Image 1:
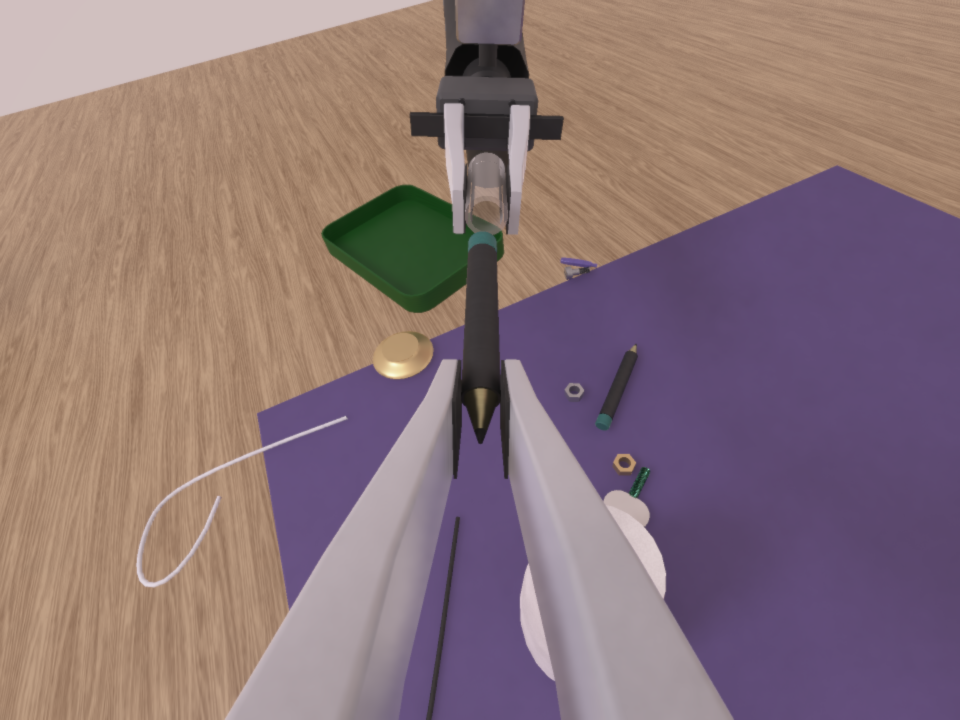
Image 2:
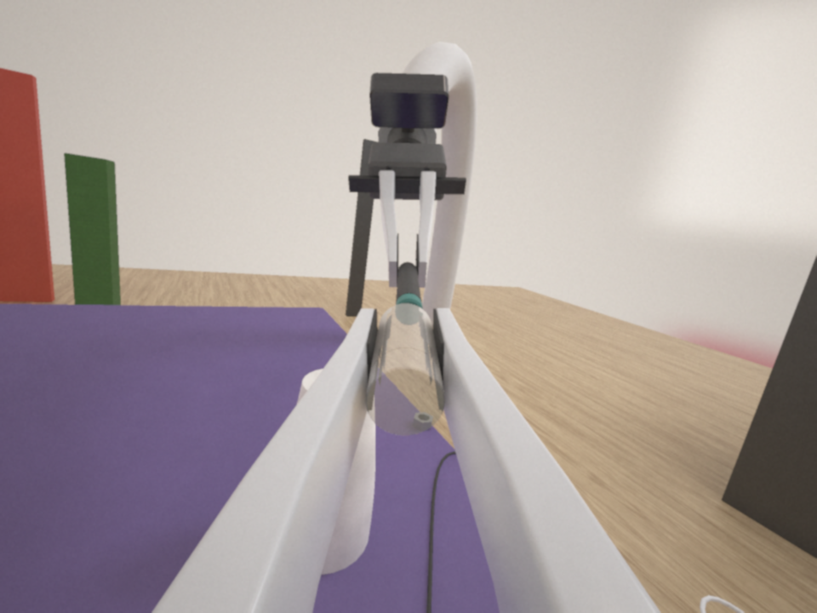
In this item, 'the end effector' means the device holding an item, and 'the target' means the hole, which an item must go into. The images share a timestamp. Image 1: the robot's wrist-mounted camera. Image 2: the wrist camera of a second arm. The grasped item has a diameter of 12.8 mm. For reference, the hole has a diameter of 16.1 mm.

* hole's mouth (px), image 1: (486, 216)
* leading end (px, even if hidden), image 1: (482, 242)
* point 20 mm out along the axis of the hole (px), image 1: (486, 238)
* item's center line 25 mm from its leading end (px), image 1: (482, 275)
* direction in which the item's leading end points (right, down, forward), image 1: [0.01, -0.73, 0.68]
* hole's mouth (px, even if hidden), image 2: (405, 328)
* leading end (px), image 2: (409, 312)
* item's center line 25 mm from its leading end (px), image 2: (408, 297)
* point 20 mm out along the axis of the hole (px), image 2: (405, 311)
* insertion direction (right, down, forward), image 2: [0.01, 0.32, -0.95]
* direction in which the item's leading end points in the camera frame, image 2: [0.01, 0.30, -0.95]
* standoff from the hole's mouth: 22 mm
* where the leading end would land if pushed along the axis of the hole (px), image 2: (409, 331)
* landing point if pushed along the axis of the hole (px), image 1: (482, 218)
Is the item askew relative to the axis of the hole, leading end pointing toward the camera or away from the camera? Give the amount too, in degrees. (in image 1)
1.3° toward
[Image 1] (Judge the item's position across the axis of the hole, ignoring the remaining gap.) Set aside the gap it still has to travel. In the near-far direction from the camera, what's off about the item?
It's too far from the camera.
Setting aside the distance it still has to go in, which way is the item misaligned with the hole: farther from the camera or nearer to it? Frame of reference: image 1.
Farther
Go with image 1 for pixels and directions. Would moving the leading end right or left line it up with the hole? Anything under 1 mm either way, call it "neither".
right
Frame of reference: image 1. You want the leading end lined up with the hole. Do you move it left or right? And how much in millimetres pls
2 mm right
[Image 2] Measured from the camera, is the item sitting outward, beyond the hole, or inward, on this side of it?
Outward
